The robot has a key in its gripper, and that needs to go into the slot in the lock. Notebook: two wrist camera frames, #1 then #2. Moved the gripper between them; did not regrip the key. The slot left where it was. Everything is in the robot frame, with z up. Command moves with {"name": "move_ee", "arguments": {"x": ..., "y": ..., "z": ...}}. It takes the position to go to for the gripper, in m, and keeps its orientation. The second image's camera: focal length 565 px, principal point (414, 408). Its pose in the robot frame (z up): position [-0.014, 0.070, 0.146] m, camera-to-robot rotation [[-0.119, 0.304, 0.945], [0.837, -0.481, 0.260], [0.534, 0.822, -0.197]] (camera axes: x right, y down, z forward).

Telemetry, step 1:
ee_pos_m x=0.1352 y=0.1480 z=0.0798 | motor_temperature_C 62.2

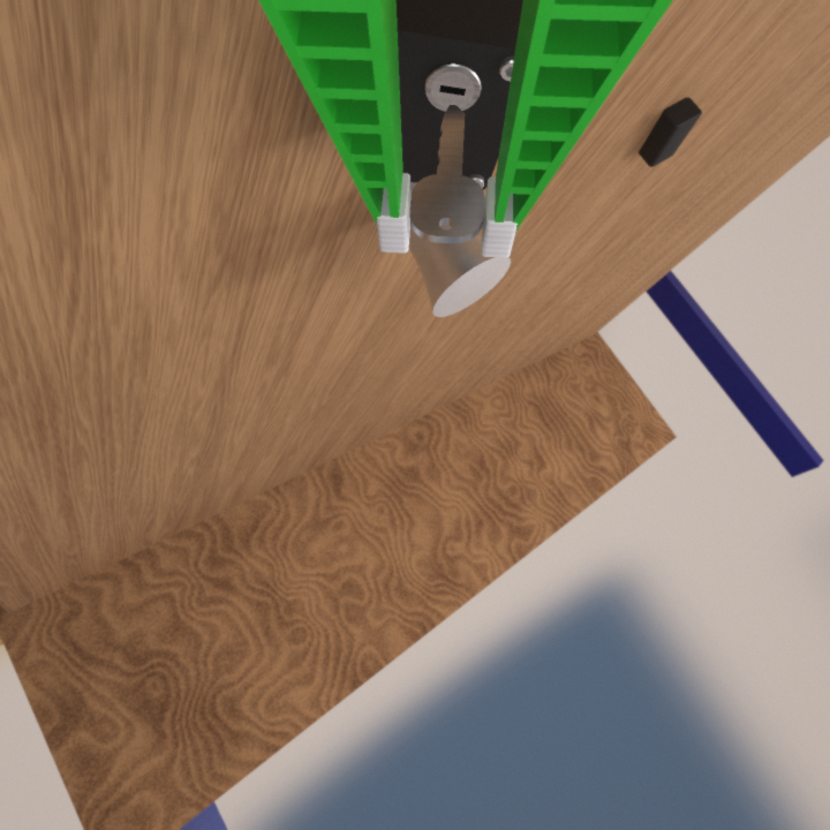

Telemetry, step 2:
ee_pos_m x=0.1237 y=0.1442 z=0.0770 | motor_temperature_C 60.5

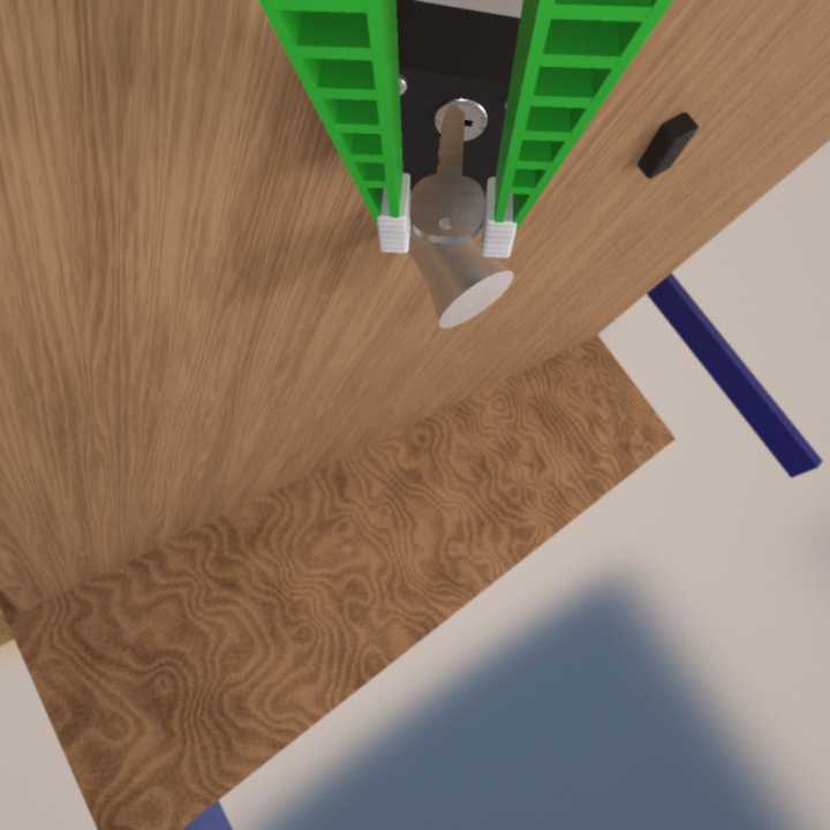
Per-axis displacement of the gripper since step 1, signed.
x=-0.0115 y=-0.0038 z=-0.0028
